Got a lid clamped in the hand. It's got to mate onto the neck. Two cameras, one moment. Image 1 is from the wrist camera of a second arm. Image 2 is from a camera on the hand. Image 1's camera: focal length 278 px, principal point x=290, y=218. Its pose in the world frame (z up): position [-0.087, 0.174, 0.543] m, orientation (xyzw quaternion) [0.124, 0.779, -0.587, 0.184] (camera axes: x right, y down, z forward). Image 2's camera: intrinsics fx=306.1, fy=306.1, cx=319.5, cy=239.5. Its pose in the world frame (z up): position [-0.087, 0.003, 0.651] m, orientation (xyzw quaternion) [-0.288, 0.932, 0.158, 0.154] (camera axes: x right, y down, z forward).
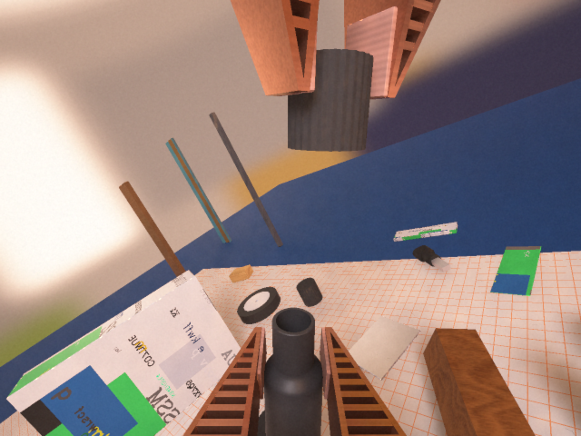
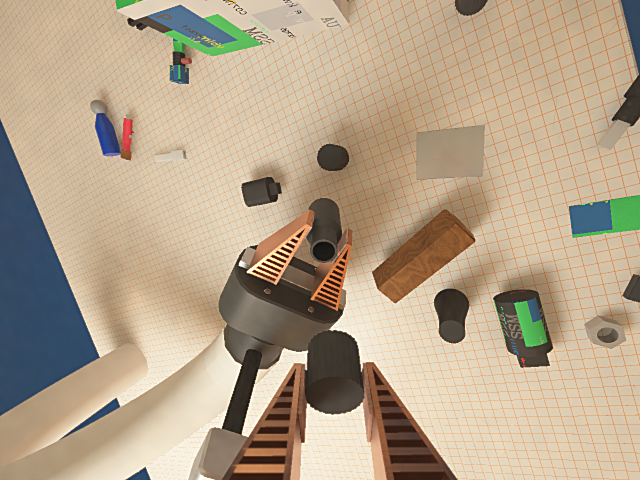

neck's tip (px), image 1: x=293, y=320
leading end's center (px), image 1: x=325, y=148
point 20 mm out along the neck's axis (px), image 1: x=293, y=275
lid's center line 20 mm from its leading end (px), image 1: x=329, y=72
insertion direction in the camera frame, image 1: [0.00, 0.95, 0.30]
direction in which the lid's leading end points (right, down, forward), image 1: [-0.01, 0.95, 0.32]
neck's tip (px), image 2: x=323, y=251
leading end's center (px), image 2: x=333, y=348
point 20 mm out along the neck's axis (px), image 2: x=323, y=268
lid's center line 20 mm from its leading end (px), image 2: x=334, y=389
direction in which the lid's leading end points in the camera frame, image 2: [0.01, -0.47, 0.88]
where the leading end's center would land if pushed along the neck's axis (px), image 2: x=330, y=267
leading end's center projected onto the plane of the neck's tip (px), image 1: x=319, y=335
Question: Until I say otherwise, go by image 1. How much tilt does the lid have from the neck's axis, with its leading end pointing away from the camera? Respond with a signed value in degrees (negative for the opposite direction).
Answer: 1
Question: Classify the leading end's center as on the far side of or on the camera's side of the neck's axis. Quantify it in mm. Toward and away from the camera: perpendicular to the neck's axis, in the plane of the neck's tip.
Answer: camera's side, 8.1 mm
